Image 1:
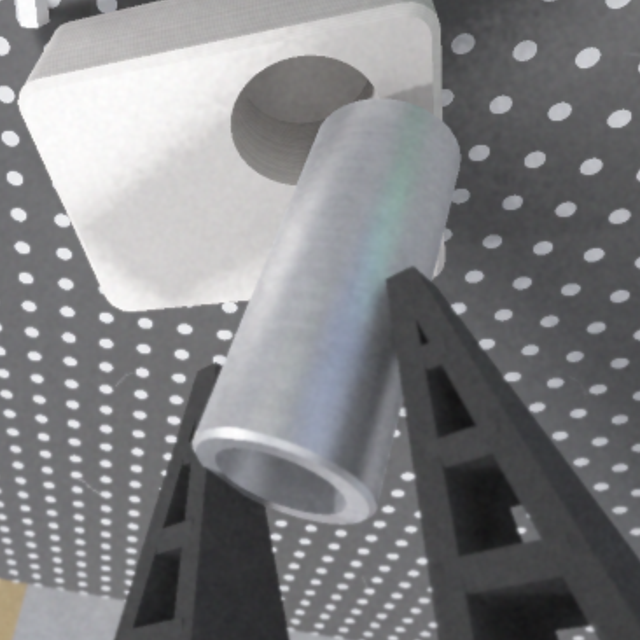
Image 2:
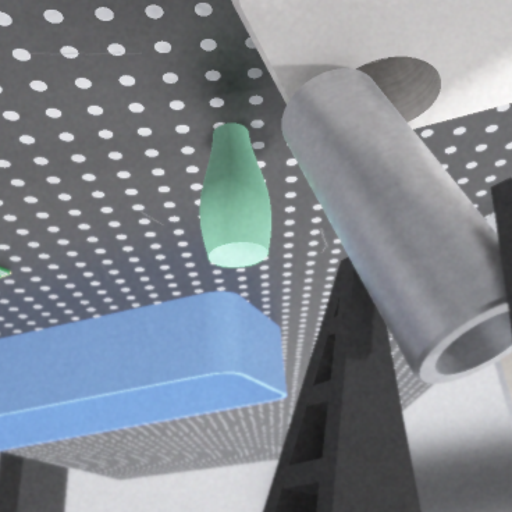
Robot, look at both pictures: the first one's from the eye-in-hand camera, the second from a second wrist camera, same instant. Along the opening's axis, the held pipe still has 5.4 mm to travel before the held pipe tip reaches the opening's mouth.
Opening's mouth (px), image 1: [304, 125]
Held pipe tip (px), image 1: [384, 155]
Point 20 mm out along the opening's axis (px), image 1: [305, 186]
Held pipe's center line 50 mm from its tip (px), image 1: [311, 380]
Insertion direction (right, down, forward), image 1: [0.15, -0.68, 0.71]
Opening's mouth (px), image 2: [385, 96]
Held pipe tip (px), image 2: [331, 114]
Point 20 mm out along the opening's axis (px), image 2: [401, 160]
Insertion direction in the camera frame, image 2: [-0.12, -0.85, 0.51]
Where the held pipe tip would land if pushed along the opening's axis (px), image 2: [328, 97]
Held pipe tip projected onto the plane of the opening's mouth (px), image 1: [382, 139]

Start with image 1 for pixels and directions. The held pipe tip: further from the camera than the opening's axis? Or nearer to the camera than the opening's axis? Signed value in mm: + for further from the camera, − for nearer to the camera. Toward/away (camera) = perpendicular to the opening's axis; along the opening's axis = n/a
5.5

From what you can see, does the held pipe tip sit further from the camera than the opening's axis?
Yes

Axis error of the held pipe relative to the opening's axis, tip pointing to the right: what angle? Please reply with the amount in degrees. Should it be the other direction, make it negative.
17

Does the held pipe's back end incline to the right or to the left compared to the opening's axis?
Left

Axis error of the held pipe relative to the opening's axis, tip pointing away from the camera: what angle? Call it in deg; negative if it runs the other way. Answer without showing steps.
-8

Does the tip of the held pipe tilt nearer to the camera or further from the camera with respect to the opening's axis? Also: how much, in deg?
Nearer, 8°
